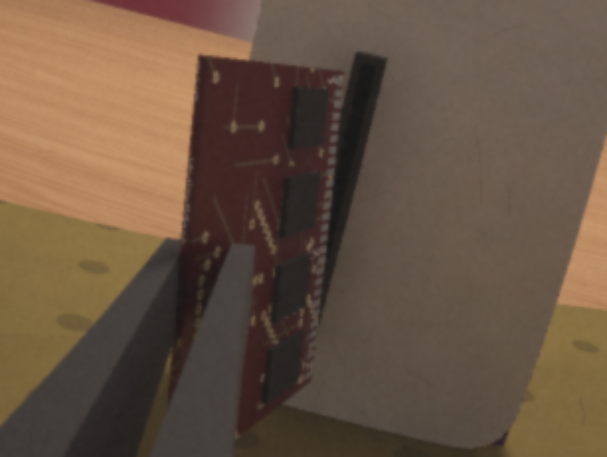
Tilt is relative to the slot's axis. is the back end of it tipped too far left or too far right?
left

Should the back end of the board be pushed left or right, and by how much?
Right, 13°

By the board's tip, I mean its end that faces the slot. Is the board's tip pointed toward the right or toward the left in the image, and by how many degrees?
Toward the right, 13°

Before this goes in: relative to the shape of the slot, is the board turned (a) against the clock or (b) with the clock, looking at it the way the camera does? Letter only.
a

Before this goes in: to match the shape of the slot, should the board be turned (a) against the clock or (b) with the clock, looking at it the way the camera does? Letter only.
b

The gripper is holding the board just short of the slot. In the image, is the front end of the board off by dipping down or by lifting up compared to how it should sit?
down
